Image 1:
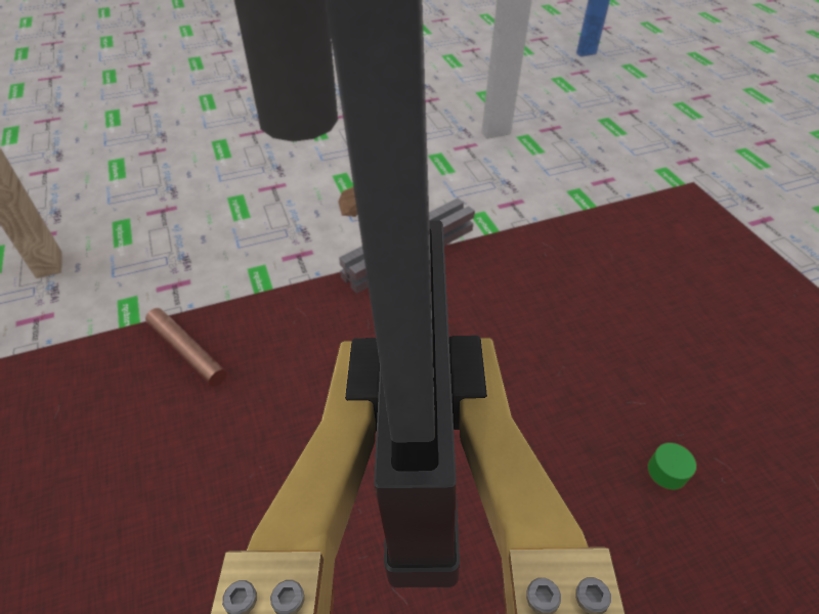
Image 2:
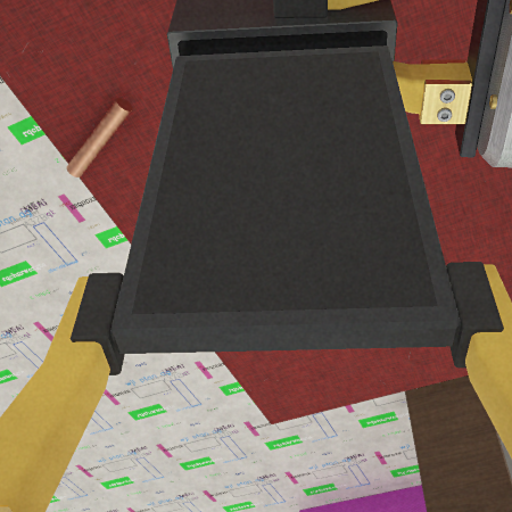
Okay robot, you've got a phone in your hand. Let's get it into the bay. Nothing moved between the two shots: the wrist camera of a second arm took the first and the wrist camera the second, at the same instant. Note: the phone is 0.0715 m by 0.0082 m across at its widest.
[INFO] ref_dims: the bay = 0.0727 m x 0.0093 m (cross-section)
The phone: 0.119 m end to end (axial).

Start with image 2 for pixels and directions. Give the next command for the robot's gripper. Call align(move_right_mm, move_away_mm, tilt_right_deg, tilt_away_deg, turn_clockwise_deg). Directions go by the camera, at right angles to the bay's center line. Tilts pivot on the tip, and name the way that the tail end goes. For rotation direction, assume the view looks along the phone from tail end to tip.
align(0.1, 0.0, 0, 0, 0)
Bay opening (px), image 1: (414, 327)
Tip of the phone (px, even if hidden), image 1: (413, 301)
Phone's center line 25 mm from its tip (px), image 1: (407, 213)
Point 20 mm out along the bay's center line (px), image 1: (411, 266)
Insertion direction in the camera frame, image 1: [0.05, 0.67, 0.74]
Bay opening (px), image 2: (281, 48)
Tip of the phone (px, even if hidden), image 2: (281, 60)
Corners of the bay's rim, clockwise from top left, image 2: (176, 40), (387, 30), (385, 55), (180, 65)
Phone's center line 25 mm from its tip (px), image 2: (281, 99)
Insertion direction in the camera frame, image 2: [0.02, -0.69, 0.73]
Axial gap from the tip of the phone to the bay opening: 8.9 mm
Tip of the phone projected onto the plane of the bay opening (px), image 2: (281, 48)
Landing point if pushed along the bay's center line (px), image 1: (414, 327)
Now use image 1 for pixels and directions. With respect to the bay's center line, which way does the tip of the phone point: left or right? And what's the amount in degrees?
0°
